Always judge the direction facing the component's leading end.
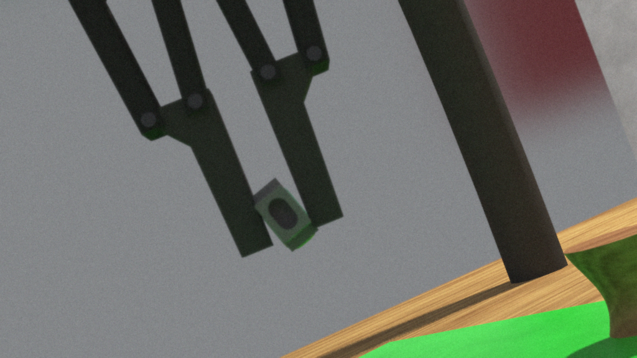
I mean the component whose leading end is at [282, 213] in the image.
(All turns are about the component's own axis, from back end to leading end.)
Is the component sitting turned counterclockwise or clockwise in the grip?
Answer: counterclockwise
